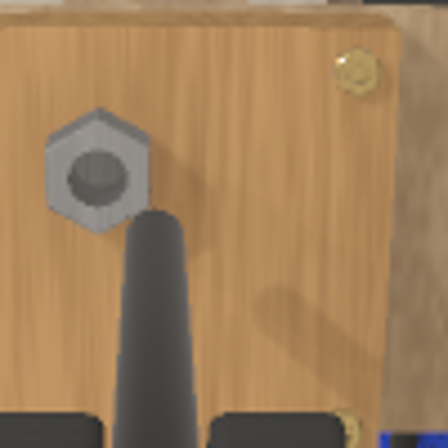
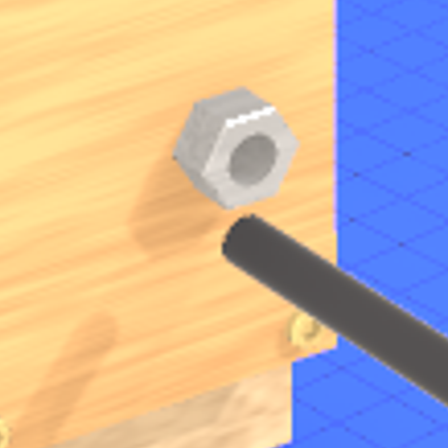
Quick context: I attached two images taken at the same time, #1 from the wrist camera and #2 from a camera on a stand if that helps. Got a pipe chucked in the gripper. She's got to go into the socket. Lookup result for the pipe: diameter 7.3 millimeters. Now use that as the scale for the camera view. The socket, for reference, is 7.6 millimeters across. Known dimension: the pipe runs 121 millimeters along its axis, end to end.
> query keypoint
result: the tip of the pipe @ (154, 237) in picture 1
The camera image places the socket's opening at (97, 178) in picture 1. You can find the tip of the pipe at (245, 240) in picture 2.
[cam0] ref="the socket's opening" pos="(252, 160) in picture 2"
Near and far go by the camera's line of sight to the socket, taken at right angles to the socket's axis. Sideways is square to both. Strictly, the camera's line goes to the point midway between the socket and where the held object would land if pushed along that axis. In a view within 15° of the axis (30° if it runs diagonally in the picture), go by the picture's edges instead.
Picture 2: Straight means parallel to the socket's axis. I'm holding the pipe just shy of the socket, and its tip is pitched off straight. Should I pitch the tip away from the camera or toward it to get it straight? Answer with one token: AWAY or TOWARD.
AWAY
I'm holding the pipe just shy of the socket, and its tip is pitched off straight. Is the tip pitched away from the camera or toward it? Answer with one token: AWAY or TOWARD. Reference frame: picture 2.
TOWARD
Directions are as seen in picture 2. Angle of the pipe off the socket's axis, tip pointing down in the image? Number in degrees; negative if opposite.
1.8
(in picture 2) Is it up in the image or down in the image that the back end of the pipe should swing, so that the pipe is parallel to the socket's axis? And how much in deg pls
1.8° down
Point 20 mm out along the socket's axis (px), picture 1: (91, 224)
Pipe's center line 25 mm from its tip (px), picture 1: (155, 296)
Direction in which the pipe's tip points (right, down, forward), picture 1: [0.00, -0.41, 0.91]
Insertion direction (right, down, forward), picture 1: [0.00, -0.45, 0.89]
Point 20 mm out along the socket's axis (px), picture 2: (341, 220)
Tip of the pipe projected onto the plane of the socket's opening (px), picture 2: (216, 219)
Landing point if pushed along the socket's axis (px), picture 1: (154, 222)
